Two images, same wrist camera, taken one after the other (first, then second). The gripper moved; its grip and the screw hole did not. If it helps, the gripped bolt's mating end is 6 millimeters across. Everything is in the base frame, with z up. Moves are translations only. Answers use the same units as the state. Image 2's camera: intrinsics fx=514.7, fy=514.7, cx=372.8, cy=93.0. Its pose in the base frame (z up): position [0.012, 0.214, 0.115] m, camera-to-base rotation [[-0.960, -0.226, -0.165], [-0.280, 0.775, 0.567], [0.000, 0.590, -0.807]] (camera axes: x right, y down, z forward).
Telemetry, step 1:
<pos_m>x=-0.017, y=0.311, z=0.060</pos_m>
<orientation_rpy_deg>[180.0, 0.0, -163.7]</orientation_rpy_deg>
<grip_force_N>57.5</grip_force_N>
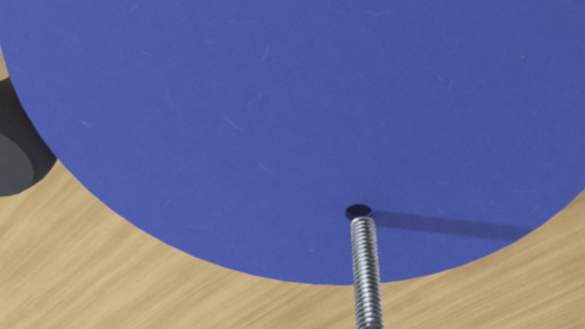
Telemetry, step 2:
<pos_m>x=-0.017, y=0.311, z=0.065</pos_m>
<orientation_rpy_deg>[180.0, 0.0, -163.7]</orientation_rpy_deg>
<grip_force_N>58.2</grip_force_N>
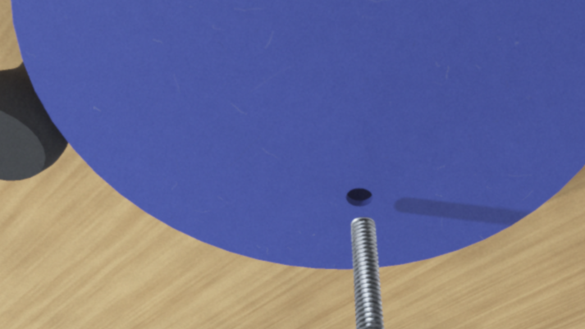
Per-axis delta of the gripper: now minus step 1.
x=0.000, y=0.000, z=0.005
